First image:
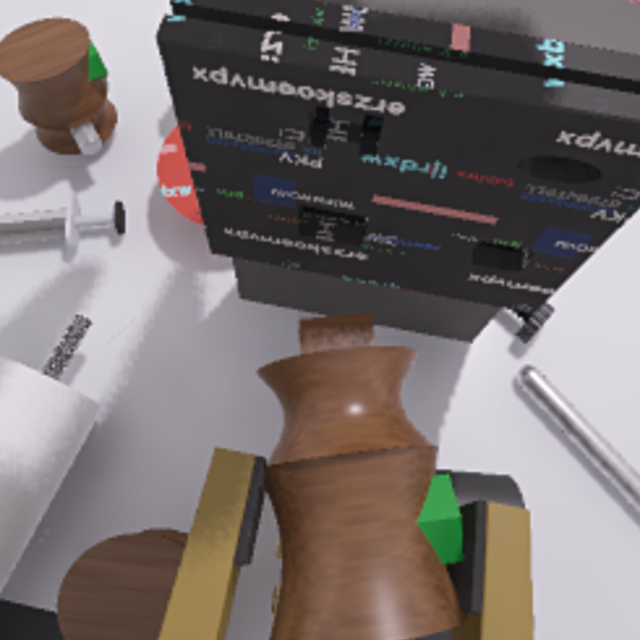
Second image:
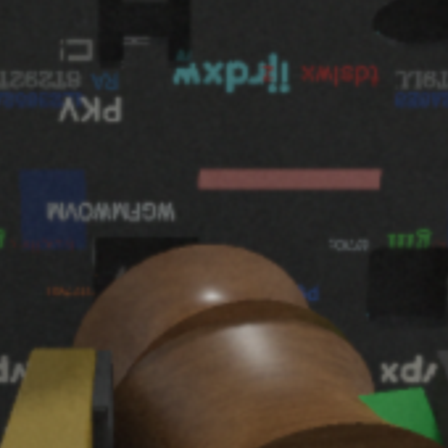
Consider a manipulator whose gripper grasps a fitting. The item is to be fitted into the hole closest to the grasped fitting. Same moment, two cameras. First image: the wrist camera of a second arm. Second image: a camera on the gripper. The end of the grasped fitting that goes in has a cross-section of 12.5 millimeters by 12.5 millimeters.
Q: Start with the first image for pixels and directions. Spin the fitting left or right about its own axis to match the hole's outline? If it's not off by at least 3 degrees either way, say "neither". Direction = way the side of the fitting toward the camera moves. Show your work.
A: Across its tip, its midline runs from [299, 327] to [365, 320]
Matched to the hole, that would run from [299, 327] to [365, 320]
So it's rolled about 0°
Final answer: neither

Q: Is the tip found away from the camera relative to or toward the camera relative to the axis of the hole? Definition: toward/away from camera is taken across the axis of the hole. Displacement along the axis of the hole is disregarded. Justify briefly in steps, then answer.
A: The first image: tip at [332, 324], hole at [332, 226]
The second image: tip at [174, 335], hole at [146, 287]
Let g be the gap along the axis, d the offset away from the first image's camera, and s the offset to the right in the first image
s ≈ 3.4 mm
In the first image it looks 17.0 mm out along the axis: 0.9 g + 0.44 d - 0.01 s = 17.0
In the second image it looks 5.3 mm out along the axis: 0.33 g + 0.94 d - 0.02 s = 5.3
Solving: g = 19.5 mm, d = -1.1 mm
Final answer: Toward

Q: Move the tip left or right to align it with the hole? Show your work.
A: Tip at [332, 324], hole at [332, 226]
Gap along the axis ≈ 19.5 mm
Pushed straight in, it lands at [350, 227]
Its miss has a component of 17.6 px right
Scale that way ≈ 5.13 px/mm
Offset = 17.6 / 5.13 = 3.4 mm
Final answer: Left

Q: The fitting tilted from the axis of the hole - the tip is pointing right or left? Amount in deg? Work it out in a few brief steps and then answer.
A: Tip at [332, 324]
30 mm back along its center line: [355, 510]
If it were straight, that would be at [300, 507]
The difference has a component of 55.3 px right
At about 6.33 px/mm, that's 55.3 / 6.33 = 8.7 mm
Its back end leans asin(8.7 / 30) = 17° that way, so its tip points left
Final answer: Left, 17 degrees

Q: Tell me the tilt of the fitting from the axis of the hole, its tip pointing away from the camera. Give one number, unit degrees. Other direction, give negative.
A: -4

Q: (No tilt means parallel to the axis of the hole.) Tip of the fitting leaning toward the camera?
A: Yes

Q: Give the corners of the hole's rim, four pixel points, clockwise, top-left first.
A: [299, 204], [368, 217], [362, 246], [298, 235]

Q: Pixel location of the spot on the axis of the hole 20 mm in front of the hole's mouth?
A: [313, 324]

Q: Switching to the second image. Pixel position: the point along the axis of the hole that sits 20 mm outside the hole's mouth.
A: [144, 345]

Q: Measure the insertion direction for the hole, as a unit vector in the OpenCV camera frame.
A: [0.00, -0.37, 0.93]

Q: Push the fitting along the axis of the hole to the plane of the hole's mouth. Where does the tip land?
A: [173, 279]

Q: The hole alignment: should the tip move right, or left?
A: Left
